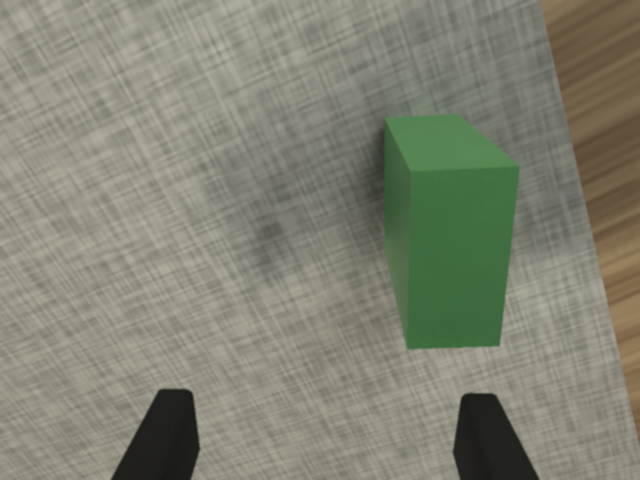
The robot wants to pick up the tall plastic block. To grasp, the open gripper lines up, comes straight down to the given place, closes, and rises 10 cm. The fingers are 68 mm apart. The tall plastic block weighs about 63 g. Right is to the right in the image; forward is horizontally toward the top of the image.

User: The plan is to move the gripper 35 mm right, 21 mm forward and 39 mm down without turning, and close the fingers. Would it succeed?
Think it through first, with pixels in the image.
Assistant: Open fingertips: [330, 279] and [547, 282]
Their height above the table: 29 mm
Way in: clear.
The fingers overlap it by 31 mm from their tips.
Width at the pads: 24 mm
Once gripped, the pads press on it head-on.
Weight: about 63 g
Center of mass: [435, 218], 20 mm horizontally from the middle of where it's gripped
The pads can hold that.
Answer: Yes

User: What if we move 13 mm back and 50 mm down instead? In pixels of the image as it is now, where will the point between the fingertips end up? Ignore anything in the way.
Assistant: [327, 349]

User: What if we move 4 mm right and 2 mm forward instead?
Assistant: [343, 417]

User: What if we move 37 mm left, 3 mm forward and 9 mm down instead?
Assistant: [192, 389]
